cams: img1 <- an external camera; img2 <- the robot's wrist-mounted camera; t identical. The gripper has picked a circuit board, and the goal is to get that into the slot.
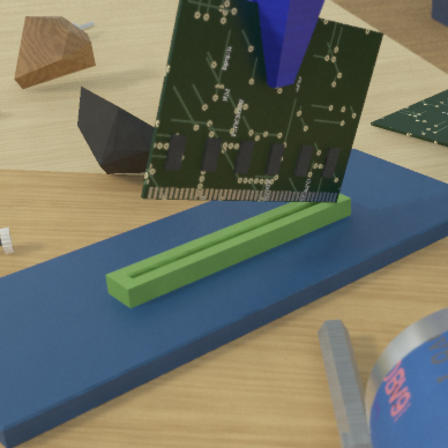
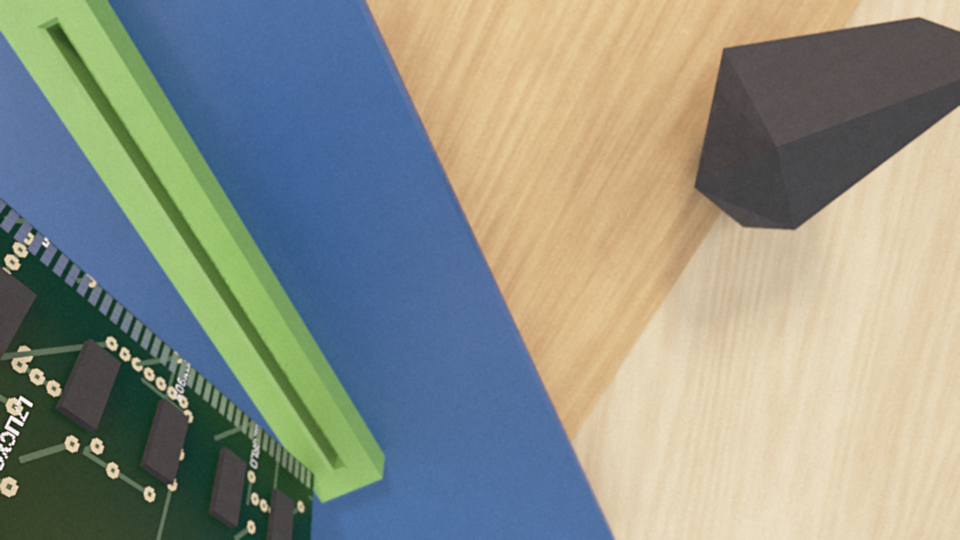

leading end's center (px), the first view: (248, 200)
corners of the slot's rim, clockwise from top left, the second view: (49, 39), (62, 32), (340, 462), (329, 466)
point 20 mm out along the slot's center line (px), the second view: (170, 333)
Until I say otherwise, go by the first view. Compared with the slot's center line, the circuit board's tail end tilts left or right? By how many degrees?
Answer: 16.7 degrees right
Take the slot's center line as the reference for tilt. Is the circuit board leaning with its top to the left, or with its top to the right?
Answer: Top to the right
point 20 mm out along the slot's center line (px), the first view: (234, 180)
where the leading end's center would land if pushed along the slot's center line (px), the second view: (188, 299)
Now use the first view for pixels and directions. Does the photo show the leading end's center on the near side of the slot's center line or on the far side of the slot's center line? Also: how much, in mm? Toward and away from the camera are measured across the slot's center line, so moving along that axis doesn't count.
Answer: 4.1 mm to the near side
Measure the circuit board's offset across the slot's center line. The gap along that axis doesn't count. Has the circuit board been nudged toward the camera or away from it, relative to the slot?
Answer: Toward it
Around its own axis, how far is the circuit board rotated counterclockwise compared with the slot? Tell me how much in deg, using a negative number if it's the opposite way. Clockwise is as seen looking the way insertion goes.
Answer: 0.5
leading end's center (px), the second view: (154, 338)
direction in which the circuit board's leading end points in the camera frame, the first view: [-0.26, 0.90, 0.36]
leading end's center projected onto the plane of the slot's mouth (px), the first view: (251, 237)
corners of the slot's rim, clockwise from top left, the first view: (133, 273), (323, 197), (327, 199), (136, 275)
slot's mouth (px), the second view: (215, 280)
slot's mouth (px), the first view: (237, 233)
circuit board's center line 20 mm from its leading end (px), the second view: (117, 450)
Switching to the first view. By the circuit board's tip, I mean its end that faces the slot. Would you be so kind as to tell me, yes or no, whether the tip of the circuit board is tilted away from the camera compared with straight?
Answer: No
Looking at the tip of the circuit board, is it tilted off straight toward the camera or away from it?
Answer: Toward
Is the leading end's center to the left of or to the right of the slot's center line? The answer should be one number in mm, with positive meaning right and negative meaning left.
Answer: 4.6
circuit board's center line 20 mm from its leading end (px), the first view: (262, 143)
